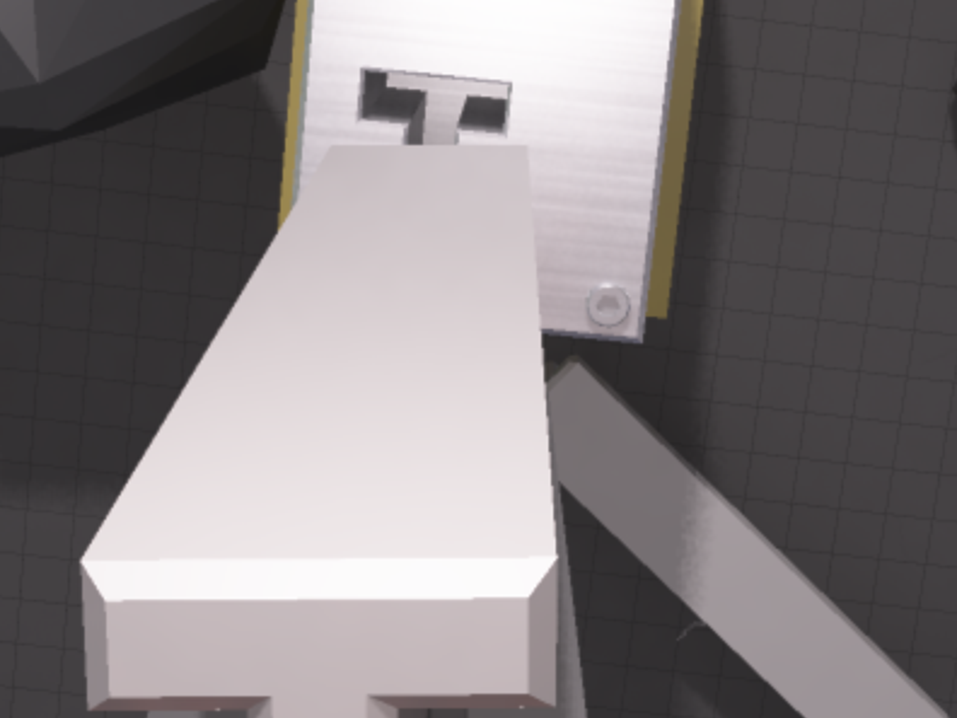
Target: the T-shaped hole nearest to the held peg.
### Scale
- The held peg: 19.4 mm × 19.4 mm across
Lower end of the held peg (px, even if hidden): (430, 238)
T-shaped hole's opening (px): (429, 149)
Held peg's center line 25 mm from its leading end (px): (418, 299)
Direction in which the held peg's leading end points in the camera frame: [-0.02, -0.18, 0.98]
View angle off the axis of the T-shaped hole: 9°
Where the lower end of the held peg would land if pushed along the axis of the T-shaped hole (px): (459, 146)
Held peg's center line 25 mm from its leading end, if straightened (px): (414, 293)

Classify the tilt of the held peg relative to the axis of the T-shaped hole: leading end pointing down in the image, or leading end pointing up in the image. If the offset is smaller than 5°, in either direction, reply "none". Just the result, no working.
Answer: none

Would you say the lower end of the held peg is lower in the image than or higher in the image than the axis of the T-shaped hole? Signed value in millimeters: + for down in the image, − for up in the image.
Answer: -0.4

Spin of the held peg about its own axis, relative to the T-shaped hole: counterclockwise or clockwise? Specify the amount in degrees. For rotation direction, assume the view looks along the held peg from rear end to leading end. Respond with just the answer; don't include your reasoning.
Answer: Counterclockwise, 6°

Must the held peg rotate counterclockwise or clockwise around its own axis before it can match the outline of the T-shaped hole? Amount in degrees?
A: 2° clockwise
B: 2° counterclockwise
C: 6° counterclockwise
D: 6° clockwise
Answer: D

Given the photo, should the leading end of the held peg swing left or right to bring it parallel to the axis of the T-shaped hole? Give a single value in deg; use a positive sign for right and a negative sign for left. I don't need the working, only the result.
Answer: 1

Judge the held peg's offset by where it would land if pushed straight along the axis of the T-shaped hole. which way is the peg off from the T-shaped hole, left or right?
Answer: right

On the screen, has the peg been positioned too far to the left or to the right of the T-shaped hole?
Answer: It has been positioned too far to the right.
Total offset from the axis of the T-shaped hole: 4.0 mm
